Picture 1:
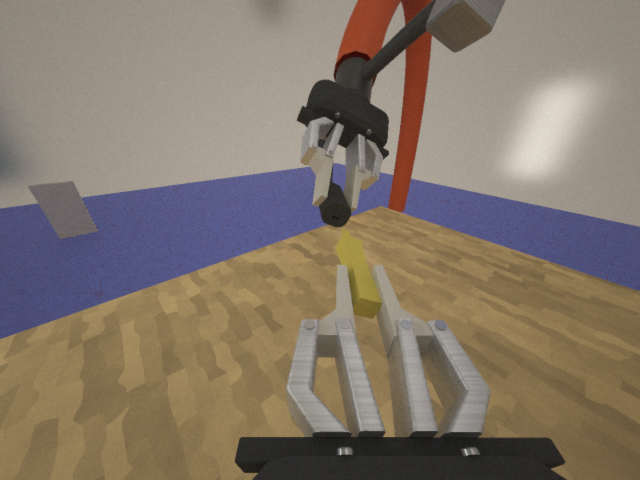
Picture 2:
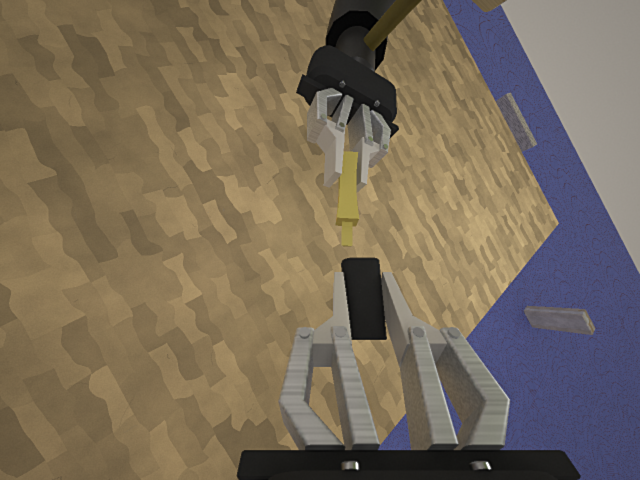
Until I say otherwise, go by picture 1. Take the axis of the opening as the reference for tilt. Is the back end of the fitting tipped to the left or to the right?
left
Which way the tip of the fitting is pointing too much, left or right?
It points too much to the right.
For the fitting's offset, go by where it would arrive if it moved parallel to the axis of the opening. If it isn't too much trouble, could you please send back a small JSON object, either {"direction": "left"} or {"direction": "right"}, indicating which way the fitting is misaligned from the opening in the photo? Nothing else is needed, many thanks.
{"direction": "right"}
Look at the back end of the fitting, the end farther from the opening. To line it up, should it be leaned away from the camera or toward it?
Away
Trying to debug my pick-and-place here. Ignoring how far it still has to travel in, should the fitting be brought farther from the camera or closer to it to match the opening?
Closer
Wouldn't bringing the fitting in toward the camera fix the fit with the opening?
Yes
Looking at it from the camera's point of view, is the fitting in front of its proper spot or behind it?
behind
